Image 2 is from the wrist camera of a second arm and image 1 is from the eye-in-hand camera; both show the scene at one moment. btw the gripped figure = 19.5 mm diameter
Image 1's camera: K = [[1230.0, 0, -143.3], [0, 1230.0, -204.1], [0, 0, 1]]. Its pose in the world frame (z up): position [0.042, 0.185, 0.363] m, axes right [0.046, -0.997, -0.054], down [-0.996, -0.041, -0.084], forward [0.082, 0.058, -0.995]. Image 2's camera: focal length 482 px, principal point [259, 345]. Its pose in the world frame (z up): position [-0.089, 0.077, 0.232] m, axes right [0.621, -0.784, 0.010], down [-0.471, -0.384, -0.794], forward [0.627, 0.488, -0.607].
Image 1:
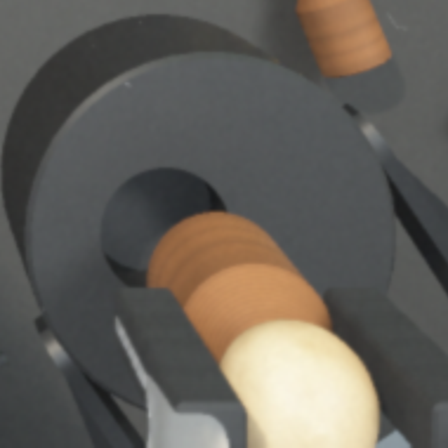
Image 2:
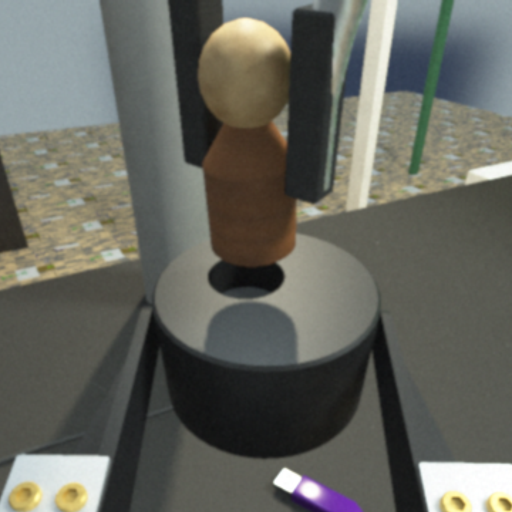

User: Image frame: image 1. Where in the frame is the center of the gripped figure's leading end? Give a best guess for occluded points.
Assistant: [216, 280]

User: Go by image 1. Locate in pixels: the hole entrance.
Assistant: [165, 233]

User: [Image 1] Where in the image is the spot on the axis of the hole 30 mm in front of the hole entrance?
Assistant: [225, 318]

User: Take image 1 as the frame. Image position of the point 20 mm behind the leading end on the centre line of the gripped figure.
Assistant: [257, 344]

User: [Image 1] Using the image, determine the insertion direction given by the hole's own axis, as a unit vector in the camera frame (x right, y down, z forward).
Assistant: [0.00, 0.00, 1.00]

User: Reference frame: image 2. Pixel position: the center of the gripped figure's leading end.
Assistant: [253, 244]

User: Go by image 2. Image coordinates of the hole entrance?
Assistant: [246, 275]

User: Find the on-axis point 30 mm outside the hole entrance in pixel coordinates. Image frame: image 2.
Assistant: [244, 158]

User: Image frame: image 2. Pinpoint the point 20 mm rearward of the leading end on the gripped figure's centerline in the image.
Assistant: [249, 157]

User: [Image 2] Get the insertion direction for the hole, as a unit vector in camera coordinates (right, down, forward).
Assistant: [0.00, 0.73, 0.68]

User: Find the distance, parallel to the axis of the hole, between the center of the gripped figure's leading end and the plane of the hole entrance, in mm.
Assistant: 11.8 mm

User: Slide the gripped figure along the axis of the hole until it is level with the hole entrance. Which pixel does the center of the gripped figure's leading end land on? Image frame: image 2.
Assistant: [253, 285]

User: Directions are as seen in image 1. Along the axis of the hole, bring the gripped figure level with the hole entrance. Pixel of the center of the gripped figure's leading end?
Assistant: [193, 249]

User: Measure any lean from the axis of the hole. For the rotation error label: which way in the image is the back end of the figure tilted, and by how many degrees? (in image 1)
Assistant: Left, 2.1°

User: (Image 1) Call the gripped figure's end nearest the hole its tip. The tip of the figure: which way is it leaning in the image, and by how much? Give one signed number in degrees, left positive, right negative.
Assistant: -2.1°

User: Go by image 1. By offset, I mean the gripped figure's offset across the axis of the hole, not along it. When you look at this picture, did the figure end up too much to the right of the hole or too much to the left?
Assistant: right

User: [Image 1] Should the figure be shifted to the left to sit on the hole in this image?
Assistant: Yes

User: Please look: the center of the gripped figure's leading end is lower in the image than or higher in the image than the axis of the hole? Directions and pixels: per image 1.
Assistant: Lower

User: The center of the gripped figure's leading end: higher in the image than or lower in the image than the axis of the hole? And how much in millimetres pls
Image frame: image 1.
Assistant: 2.4 mm lower
